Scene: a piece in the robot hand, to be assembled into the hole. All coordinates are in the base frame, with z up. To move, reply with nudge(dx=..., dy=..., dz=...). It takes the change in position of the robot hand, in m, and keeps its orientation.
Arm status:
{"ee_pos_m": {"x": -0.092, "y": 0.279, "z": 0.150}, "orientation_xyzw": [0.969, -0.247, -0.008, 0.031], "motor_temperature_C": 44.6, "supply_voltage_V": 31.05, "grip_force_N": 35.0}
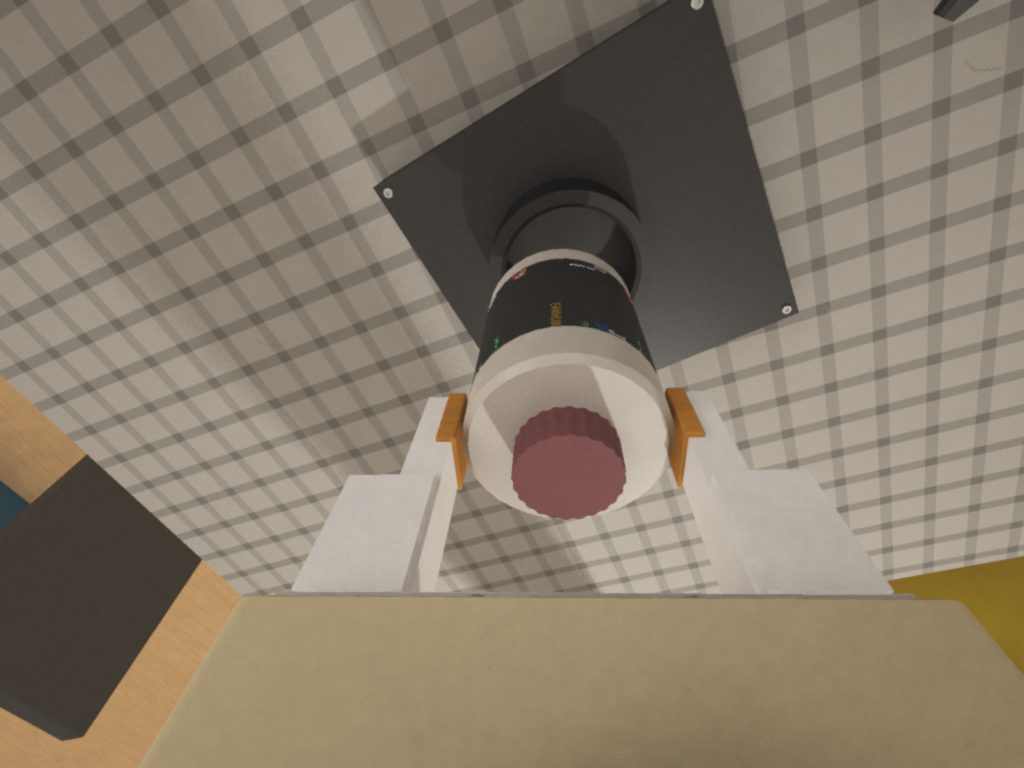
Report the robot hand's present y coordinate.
0.279 m

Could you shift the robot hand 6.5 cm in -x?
nudge(dx=-0.065, dy=0.000, dz=0.000)

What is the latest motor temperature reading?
44.6 C
